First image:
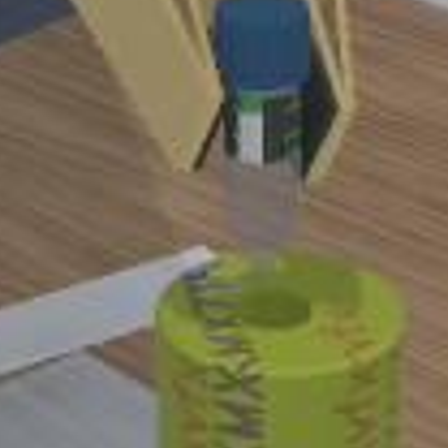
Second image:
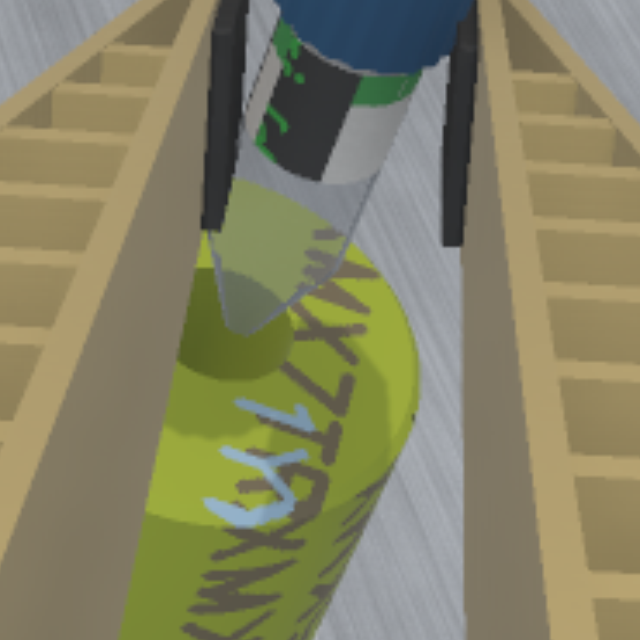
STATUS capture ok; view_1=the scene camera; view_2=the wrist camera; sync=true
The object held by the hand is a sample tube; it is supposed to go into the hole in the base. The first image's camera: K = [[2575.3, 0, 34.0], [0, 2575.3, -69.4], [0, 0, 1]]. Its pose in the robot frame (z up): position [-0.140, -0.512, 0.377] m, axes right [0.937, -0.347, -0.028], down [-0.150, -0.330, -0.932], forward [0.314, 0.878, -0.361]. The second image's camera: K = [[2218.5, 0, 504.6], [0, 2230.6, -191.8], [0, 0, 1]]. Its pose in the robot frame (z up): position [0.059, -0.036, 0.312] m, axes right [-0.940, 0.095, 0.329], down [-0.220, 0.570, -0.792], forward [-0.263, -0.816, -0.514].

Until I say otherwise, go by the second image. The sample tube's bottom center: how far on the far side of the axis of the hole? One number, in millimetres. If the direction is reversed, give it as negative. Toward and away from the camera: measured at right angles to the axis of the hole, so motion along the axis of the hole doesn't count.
-4
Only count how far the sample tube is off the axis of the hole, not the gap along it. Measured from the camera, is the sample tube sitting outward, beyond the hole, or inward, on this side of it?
Inward
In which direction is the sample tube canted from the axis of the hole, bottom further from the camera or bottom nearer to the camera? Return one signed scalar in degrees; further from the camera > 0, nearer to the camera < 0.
0
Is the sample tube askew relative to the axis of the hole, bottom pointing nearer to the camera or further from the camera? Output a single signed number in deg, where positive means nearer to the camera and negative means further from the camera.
0
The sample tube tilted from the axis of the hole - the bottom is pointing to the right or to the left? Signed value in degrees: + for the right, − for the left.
0
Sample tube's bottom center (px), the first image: (260, 273)
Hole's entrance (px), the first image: (273, 309)
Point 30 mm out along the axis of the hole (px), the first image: (274, 145)
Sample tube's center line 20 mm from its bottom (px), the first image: (261, 164)
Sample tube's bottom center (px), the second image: (241, 321)
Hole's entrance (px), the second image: (223, 323)
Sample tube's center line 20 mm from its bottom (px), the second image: (306, 157)
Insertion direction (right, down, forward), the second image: [-0.33, 0.79, 0.51]
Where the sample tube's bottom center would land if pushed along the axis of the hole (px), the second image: (226, 358)
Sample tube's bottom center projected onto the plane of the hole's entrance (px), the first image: (260, 299)
